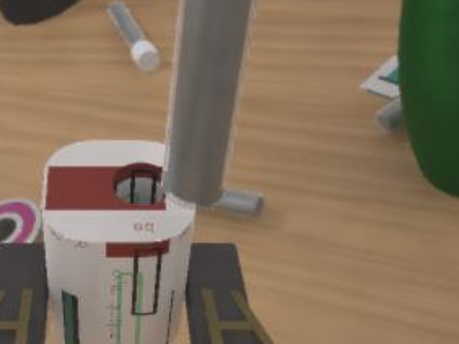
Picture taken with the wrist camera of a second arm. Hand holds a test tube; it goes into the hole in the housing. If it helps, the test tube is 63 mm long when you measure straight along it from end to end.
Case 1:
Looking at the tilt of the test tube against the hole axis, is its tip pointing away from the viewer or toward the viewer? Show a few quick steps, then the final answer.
If it were straight, the test tube would be seen about 44° from end-on
It's seen about 51° from end-on
Its back end leans 51 - 44 = 7° away from the viewer, so its tip points toward the viewer
So: Toward

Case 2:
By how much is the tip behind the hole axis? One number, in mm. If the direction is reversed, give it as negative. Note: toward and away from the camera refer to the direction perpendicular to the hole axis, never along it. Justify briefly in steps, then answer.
Tip at [192, 191], hole at [141, 183]
Gap along the axis ≈ 9.1 mm
Pushed straight in, it lands at [187, 232]
Its miss has a component of 45.3 px toward the viewer
Scale that way ≈ 4.71 px/mm
Offset = 45.3 / 4.71 = 9.6 mm
So: -9.6

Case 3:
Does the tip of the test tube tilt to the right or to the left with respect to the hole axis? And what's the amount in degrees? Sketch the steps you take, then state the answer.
Tip at [192, 191]
20 mm back along its center line: [208, 68]
If it were straight, that would be at [206, 79]
The difference has a component of 2.1 px to the right
At about 8.07 px/mm, that's 2.1 / 8.07 = 0.3 mm
Its back end leans asin(0.3 / 20) = 1° that way, so its tip points to the left
So: Left, 1 degree

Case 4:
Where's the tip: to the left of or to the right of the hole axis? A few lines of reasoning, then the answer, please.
Tip at [192, 191], hole at [141, 183]
Gap along the axis ≈ 9.1 mm
Pushed straight in, it lands at [187, 232]
Its miss has a component of 49.6 px to the right
Scale that way ≈ 6.41 px/mm
Offset = 49.6 / 6.41 = 7.7 mm
So: Right

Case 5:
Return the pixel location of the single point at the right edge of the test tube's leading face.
[221, 194]

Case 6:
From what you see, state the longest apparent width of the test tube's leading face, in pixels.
57 px

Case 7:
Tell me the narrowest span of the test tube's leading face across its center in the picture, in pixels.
36 px

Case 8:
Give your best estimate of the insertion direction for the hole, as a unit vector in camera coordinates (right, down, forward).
[0.00, 0.72, 0.70]

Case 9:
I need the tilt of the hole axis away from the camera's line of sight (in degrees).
44 degrees

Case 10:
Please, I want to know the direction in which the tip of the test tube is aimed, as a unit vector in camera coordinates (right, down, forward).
[-0.03, 0.79, 0.61]

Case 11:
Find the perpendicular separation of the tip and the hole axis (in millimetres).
12.4 mm
